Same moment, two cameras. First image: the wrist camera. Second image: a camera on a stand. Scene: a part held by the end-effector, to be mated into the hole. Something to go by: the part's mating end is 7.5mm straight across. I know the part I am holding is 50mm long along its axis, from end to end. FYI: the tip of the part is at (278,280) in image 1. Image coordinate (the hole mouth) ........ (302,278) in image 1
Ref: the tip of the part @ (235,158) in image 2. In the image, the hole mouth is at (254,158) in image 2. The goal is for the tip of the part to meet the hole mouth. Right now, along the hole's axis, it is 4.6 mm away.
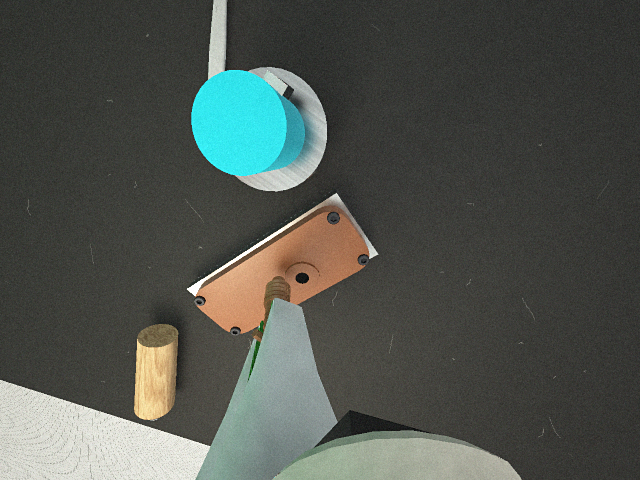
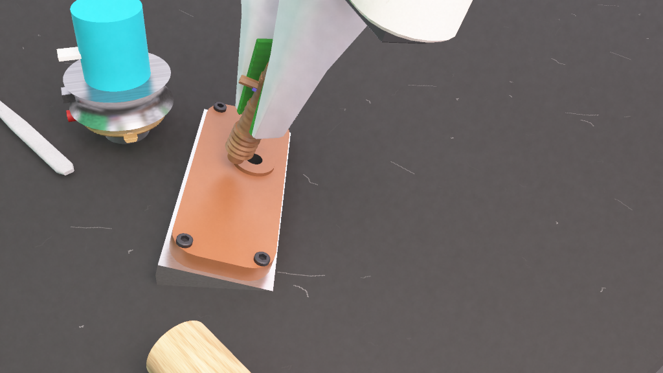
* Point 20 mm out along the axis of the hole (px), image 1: (301,302)
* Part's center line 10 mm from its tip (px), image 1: (277,294)
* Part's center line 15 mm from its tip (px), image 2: (246,133)
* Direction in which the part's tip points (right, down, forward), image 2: [-0.42, 0.66, 0.62]
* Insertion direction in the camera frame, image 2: [-0.32, 0.72, 0.61]
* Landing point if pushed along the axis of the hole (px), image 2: (232,166)
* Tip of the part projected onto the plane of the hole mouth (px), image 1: (279,275)
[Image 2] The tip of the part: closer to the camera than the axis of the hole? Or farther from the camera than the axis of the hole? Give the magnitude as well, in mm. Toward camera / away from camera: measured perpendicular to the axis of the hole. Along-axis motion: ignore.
Closer, 9.7 mm
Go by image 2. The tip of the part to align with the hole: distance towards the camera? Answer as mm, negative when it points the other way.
-9.7
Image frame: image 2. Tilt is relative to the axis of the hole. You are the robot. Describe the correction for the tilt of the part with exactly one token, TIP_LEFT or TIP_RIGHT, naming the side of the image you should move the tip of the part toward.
TIP_RIGHT
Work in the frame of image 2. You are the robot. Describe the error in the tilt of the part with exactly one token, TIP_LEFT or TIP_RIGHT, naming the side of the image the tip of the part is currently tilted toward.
TIP_LEFT
